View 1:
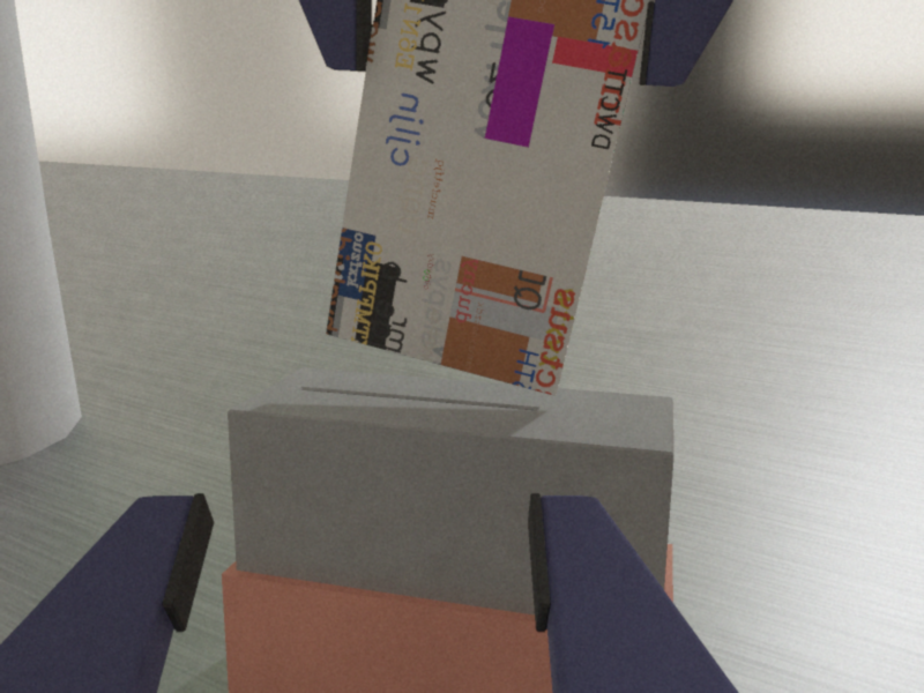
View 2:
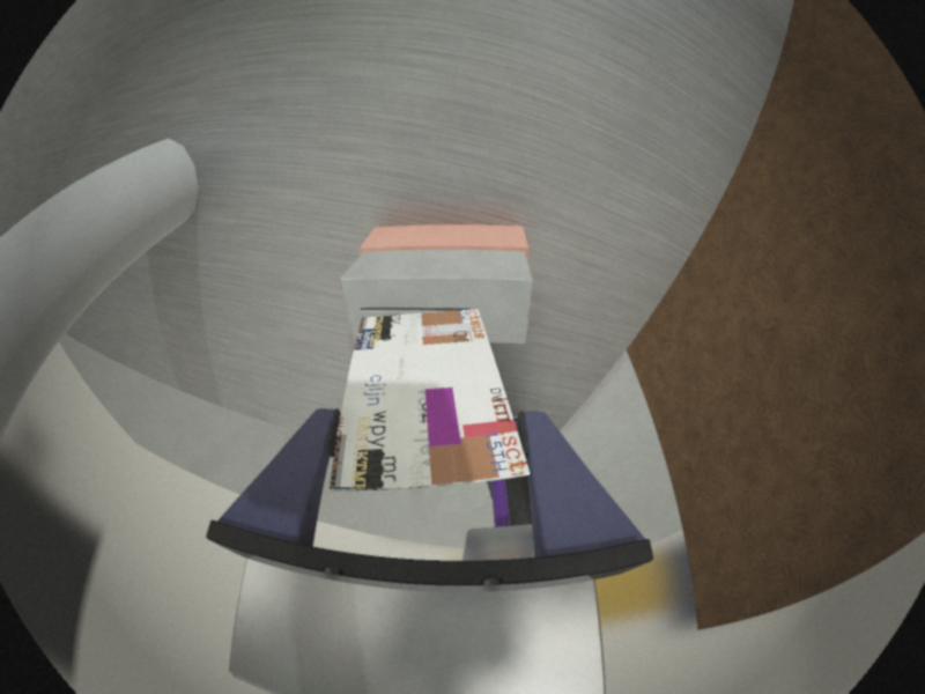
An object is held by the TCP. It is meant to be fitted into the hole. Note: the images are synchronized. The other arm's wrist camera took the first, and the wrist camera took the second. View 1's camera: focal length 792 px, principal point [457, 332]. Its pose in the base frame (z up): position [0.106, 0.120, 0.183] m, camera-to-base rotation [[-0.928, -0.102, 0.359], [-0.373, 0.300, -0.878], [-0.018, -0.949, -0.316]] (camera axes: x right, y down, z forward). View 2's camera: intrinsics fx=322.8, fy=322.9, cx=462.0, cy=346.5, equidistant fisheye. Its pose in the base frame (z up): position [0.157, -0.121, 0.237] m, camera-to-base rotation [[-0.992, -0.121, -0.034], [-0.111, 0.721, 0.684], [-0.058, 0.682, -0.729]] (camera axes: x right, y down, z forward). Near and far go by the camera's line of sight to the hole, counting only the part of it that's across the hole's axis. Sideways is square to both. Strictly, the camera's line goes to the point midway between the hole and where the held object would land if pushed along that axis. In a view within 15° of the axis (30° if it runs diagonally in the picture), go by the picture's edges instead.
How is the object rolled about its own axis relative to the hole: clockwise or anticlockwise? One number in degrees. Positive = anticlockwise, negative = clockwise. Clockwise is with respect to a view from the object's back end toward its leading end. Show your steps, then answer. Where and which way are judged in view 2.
Across its leading end, its midline runs from [364, 318] to [474, 310]
Matched to the hole, that would run from [364, 318] to [474, 309]
So it's rolled about 1° clockwise
So: -1
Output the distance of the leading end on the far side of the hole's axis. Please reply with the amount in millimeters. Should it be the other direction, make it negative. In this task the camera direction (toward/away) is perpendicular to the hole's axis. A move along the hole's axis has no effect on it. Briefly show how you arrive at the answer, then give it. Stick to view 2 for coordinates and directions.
View 2: leading end at [419, 313], hole at [413, 309]
View 1: leading end at [437, 364], hole at [414, 398]
Let g be the gap along the axis, d the offset away from view 2's camera, and s the offset to the right in view 2
s ≈ 3.5 mm
In view 2 it looks 0.7 mm out along the axis: 0.54 g + 0.84 d - 0.02 s = 0.7
In view 1 it looks 7.5 mm out along the axis: 0.95 g - 0.23 d - 0.19 s = 7.5
Solving: g = 7.6 mm, d = -4.0 mm
So: -4.0
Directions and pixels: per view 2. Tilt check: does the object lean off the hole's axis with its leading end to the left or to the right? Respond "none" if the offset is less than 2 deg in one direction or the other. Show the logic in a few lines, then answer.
Leading end at [419, 313]
50 mm back along its center line: [422, 391]
If it were straight, that would be at [395, 391]
The difference has a component of 25.9 px to the right
At about 2.97 px/mm, that's 25.9 / 2.97 = 8.7 mm
Its back end leans asin(8.7 / 50) = 10° that way, so its leading end points to the left
So: left
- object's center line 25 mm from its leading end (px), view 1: [458, 254]
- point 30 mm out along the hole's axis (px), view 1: [413, 263]
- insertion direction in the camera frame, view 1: [-0.01, 0.98, 0.22]
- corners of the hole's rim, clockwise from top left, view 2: [361, 308], [468, 309], [468, 312], [362, 311]
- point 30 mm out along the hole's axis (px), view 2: [399, 347]
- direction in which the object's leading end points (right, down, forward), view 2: [-0.13, -0.60, 0.79]
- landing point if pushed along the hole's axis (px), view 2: [422, 305]
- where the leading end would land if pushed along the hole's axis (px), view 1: [437, 396]
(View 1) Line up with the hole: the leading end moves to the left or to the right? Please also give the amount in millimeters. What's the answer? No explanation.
5.2 mm left
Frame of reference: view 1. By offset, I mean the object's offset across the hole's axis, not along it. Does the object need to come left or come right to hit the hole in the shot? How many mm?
Left, 5.2 mm
